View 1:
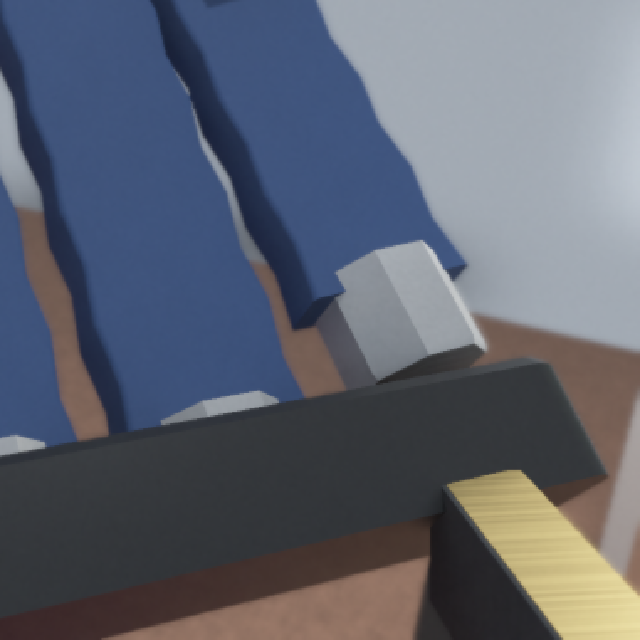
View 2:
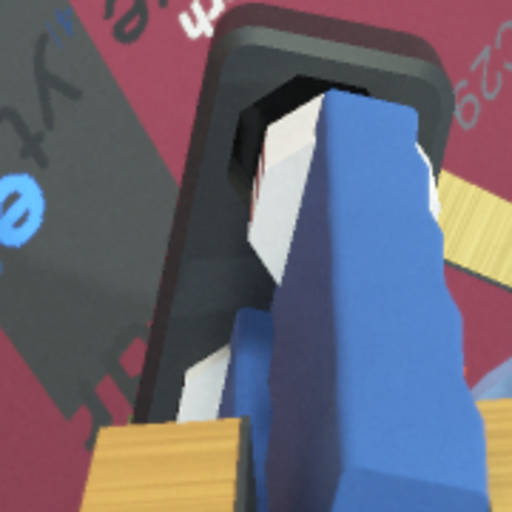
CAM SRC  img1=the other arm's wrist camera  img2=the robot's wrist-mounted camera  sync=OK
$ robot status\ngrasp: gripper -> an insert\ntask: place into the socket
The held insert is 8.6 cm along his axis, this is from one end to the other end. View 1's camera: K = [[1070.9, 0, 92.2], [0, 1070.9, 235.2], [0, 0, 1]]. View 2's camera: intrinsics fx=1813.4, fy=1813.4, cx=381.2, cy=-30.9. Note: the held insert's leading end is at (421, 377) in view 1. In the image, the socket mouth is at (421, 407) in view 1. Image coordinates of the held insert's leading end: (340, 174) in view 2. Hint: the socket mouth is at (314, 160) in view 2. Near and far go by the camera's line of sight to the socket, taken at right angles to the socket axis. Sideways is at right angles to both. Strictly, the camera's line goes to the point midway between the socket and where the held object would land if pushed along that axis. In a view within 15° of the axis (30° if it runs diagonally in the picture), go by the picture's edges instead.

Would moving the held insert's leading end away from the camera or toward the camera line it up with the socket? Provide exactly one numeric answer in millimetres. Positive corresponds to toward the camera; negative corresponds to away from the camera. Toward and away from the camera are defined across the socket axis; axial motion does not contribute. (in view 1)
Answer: -2.3

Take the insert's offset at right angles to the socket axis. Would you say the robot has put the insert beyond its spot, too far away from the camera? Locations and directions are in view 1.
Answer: No

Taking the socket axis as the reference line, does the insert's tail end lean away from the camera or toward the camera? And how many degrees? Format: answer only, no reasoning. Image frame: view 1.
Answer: Toward, 1.7 degrees

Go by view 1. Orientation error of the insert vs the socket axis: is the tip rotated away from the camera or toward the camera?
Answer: Away

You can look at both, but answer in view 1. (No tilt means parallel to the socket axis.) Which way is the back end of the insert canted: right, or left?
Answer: It's canted left.

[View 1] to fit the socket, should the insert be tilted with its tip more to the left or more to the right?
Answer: left
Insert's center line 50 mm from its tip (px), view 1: (268, 79)
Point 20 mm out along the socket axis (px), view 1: (362, 274)
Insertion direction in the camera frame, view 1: [0.26, 0.84, -0.47]
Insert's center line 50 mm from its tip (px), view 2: (354, 380)
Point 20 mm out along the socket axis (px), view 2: (319, 215)
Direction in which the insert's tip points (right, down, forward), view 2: [-0.04, -0.21, 0.98]
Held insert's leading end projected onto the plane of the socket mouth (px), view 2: (339, 166)
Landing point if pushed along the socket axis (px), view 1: (431, 398)
